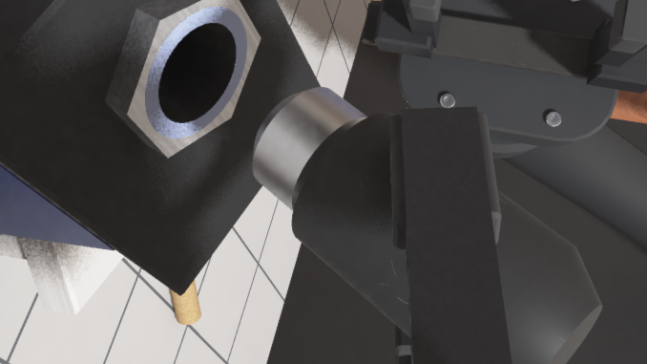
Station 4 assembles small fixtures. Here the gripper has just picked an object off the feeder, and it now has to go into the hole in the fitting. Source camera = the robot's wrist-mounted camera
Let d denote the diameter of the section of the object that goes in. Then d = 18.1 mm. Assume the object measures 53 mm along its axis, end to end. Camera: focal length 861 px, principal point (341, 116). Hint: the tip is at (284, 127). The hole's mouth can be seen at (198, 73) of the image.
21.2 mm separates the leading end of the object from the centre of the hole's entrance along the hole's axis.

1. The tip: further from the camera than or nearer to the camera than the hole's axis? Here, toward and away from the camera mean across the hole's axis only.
Nearer
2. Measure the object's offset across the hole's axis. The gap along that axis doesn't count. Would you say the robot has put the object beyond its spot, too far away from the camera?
No
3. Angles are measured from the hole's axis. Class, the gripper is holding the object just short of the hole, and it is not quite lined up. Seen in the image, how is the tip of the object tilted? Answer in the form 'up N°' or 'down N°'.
up 9°
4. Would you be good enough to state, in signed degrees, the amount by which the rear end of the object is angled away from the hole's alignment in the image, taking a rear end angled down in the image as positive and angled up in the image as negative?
+9°
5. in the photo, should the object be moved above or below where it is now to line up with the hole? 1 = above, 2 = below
1
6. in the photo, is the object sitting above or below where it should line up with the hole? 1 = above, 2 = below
2
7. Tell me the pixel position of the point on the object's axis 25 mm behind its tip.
(403, 222)
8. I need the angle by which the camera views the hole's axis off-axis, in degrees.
54
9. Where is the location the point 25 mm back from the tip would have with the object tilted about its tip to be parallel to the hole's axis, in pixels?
(418, 200)
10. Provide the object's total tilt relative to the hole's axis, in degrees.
9
